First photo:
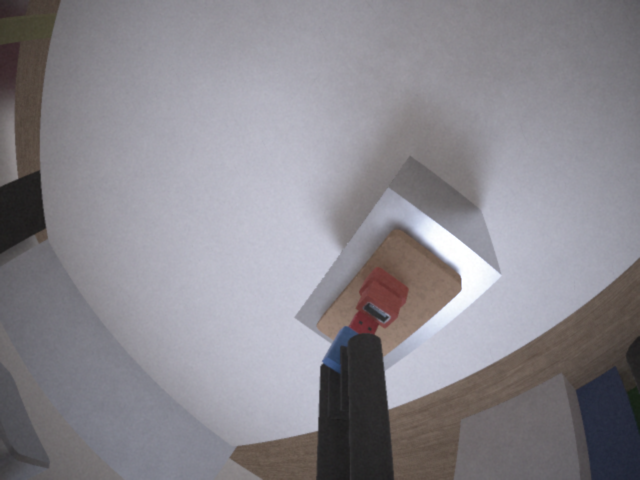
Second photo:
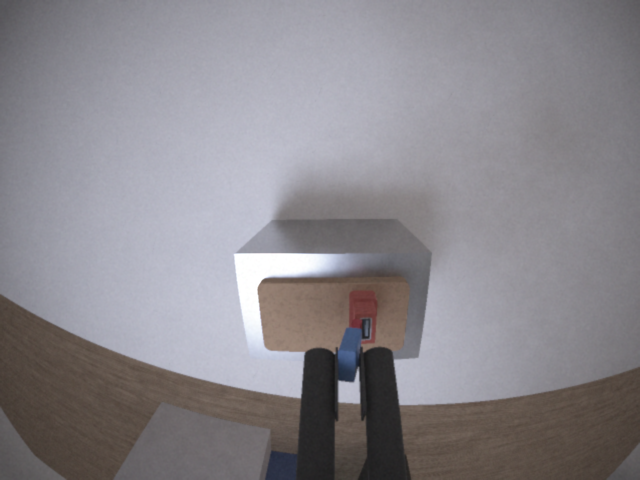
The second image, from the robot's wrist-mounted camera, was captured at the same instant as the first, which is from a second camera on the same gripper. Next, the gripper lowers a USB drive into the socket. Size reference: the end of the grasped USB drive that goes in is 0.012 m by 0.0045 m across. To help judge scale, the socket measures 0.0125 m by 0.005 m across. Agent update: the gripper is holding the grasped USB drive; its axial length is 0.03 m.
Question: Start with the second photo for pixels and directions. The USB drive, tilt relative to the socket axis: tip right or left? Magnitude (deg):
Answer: 12° right
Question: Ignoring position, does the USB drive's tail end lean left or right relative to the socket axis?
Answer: left
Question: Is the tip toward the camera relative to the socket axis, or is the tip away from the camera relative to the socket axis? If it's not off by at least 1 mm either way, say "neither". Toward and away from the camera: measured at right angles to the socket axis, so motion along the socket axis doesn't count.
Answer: toward
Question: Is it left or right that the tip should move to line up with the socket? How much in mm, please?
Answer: 4.0 mm right
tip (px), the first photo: x=367, y=318
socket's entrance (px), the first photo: x=376, y=312
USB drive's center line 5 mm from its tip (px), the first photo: x=363, y=326
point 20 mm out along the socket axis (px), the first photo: x=365, y=341
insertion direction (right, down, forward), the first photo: [0.35, -0.41, 0.84]
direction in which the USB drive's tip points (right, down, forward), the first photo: [0.44, -0.55, 0.72]
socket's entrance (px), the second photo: x=365, y=329
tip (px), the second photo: x=357, y=329
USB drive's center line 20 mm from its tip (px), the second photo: x=350, y=352
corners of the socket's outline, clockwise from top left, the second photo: x=360, y=318, x=370, y=318, x=369, y=339, x=359, y=339
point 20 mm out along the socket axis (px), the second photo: x=369, y=352
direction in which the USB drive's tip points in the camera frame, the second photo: [0.22, -0.25, 0.94]
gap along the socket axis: 2.5 mm
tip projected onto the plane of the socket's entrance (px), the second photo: x=357, y=326
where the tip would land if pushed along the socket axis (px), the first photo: x=368, y=315
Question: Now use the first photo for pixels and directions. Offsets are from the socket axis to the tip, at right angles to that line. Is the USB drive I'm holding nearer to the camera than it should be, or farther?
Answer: It's farther than it should be.
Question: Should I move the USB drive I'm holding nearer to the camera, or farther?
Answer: I should move it nearer.
